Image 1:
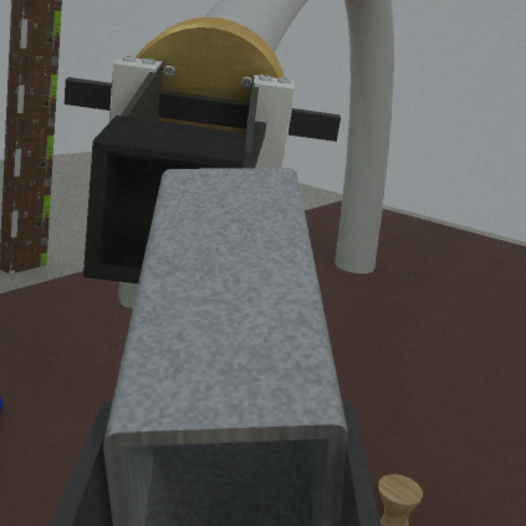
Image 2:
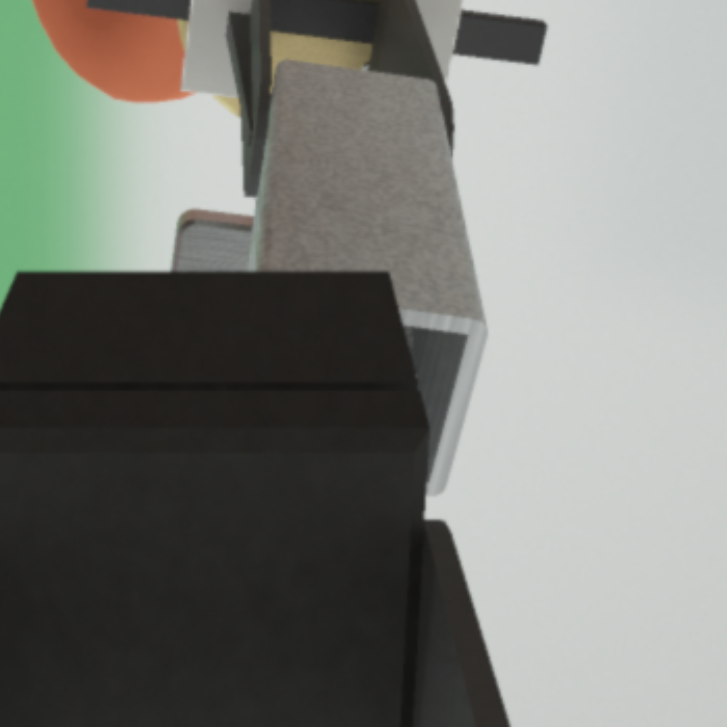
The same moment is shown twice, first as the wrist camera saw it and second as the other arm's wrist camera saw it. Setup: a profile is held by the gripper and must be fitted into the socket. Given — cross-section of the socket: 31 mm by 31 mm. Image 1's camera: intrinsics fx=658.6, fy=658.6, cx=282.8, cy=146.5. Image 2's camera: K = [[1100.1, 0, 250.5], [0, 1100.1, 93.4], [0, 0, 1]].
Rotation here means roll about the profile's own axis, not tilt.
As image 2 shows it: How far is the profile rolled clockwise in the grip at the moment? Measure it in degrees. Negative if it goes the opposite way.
0
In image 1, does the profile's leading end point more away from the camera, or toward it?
away
